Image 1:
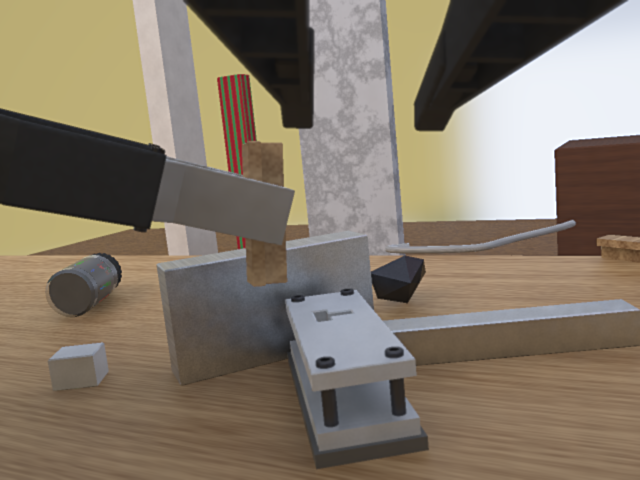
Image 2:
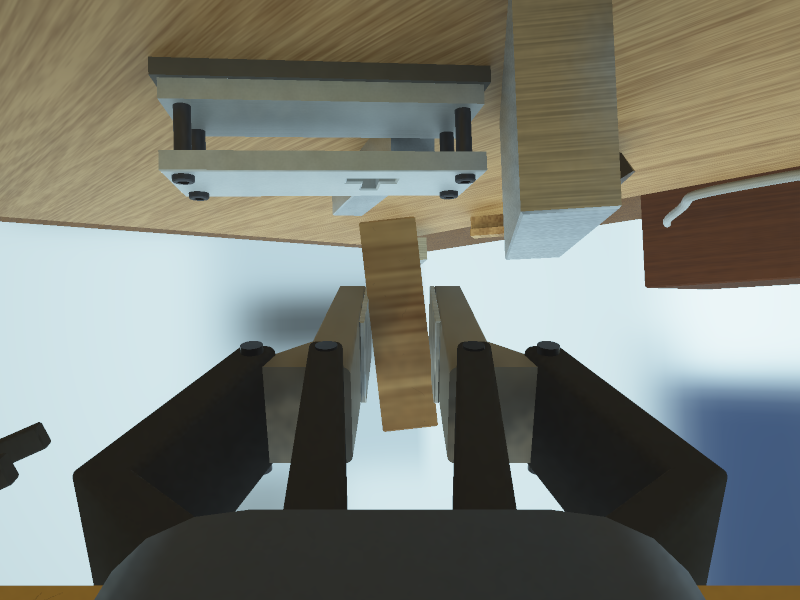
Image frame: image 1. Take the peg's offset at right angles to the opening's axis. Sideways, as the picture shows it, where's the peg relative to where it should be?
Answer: Too far left
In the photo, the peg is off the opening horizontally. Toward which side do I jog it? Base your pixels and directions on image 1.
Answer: The right side
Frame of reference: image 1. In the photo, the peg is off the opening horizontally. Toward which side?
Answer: The left side
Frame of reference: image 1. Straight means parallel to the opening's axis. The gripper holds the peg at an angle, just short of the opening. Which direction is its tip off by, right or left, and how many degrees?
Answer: Left, 4 degrees
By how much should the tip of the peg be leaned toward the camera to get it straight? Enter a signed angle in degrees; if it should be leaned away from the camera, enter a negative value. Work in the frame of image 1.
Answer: -6°
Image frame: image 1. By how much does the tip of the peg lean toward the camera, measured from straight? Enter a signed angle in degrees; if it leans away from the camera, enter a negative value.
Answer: 6°
